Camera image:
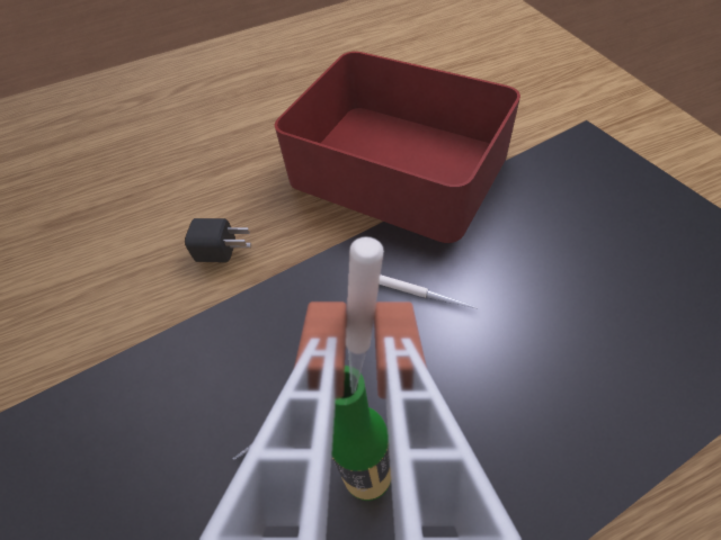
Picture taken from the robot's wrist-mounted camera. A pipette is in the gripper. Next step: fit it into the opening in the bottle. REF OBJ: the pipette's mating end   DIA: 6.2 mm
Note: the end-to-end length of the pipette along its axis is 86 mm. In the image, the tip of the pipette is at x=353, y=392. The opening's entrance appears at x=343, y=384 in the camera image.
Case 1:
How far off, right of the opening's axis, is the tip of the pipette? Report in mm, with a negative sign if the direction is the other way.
2.7

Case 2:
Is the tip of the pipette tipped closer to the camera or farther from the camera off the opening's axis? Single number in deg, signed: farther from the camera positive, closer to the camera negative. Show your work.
If it were straight, the pipette would be seen about 22° from end-on
It's seen about 21° from end-on
Its top leans 22 - 21 = 1° closer to the camera, so its tip points farther from the camera
=> 1

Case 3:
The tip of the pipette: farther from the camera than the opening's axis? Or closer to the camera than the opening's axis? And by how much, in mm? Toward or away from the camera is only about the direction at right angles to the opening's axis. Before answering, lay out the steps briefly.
Tip at x=353, y=392, opening at x=343, y=384
Gap along the axis ≈ 1.1 mm
Pushed straight in, it lands at x=353, y=393
Its miss has a component of 10.8 px closer to the camera
Scale that way ≈ 2.55 px/mm
Offset = 10.8 / 2.55 = 4.2 mm
=> 4.2 mm closer

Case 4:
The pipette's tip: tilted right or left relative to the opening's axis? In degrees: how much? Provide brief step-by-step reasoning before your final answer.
Tip at x=353, y=392
50 mm back along its center line: x=359, y=326
If it were straight, that would be at x=338, y=325
The difference has a component of 20.8 px right
At about 3.55 px/mm, that's 20.8 / 3.55 = 5.9 mm
Its top leans asin(5.9 / 50) = 7° that way, so its tip points left
=> 7 degrees left
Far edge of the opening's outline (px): x=340, y=372
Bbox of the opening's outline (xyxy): [329, 371, 358, 398]
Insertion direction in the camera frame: [0.07, 0.59, 0.81]
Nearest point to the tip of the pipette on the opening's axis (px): x=343, y=383
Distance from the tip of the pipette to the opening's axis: 5.0 mm
